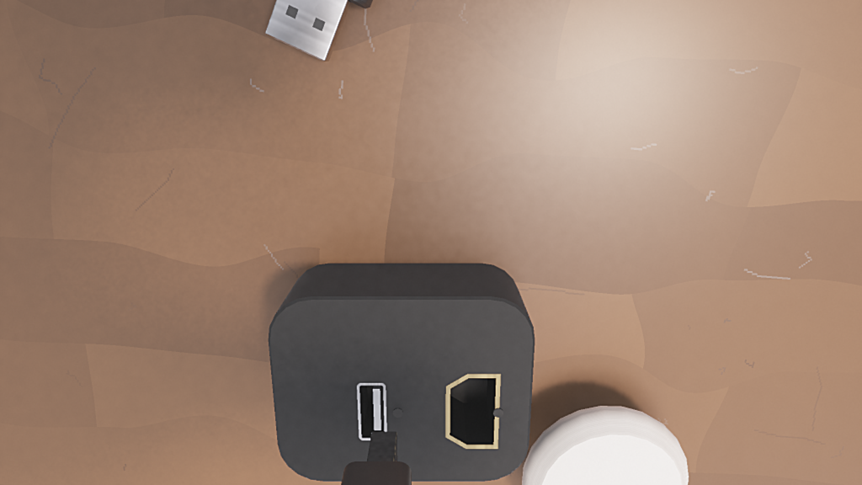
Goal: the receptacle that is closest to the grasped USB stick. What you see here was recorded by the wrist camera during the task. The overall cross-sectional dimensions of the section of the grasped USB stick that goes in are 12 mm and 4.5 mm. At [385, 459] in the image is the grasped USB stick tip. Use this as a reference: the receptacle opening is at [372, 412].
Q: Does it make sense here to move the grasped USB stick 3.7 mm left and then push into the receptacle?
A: Yes. It's already straight, so go ahead.
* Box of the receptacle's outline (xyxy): [359, 385, 384, 438]
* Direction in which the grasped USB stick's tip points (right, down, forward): [0.00, -0.29, 0.96]
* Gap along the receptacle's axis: 13.4 mm
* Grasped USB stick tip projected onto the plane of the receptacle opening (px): [390, 416]
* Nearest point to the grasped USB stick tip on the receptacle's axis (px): [364, 455]
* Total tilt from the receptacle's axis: 0 degrees
